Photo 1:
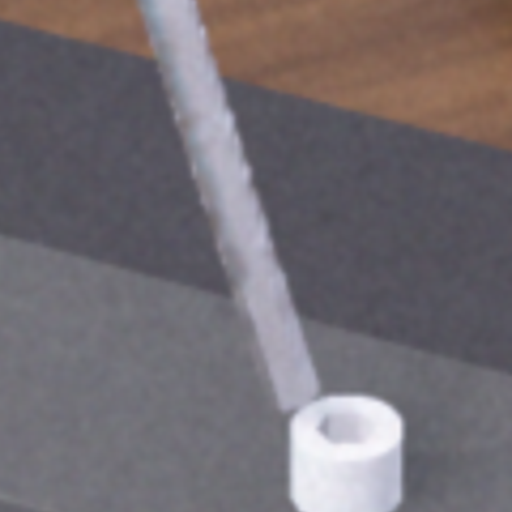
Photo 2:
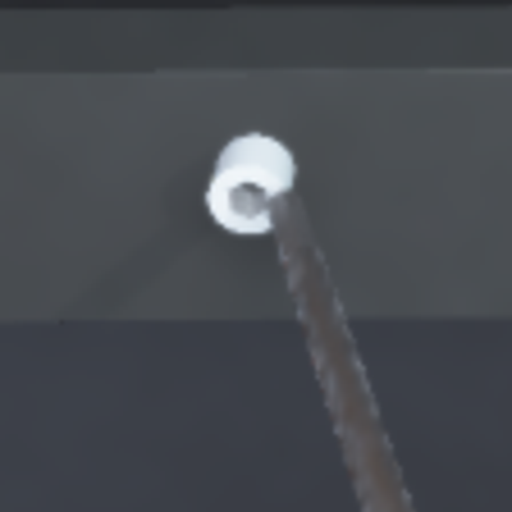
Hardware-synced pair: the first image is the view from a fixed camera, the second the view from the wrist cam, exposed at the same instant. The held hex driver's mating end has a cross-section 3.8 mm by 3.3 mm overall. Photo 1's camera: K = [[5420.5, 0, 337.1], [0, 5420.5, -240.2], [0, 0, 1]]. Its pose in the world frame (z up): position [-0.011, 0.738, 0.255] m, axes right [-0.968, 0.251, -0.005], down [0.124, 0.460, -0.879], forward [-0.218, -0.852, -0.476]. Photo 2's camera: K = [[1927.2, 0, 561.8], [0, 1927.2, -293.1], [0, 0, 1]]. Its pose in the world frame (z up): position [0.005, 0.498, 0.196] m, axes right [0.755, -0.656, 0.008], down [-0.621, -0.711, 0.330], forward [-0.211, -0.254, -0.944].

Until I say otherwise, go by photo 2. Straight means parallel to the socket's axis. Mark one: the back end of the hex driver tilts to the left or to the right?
right
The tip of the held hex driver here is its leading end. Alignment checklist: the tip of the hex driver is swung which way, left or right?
left
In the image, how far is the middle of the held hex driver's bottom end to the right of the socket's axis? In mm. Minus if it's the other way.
3
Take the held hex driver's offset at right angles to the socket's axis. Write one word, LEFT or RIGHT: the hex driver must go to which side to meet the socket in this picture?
LEFT
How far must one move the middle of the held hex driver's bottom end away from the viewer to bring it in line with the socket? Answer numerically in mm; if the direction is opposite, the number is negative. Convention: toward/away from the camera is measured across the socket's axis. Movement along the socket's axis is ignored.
2
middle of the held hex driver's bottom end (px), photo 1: [295, 399]
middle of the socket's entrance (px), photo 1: [346, 428]
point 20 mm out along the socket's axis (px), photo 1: [345, 188]
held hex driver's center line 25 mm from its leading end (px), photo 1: [193, 84]
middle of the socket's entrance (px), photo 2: [248, 200]
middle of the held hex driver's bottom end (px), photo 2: [283, 203]
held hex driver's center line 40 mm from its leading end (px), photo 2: [378, 483]
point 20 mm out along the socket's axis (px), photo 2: [215, 328]
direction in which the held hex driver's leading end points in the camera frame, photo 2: [-0.32, -0.32, 0.89]
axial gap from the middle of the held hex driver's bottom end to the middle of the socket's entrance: 2 mm
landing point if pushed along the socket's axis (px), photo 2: [285, 194]
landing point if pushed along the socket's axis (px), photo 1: [295, 419]
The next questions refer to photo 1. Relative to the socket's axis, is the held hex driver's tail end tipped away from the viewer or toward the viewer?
away
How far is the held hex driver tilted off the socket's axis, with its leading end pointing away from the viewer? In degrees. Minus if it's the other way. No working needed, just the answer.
-9
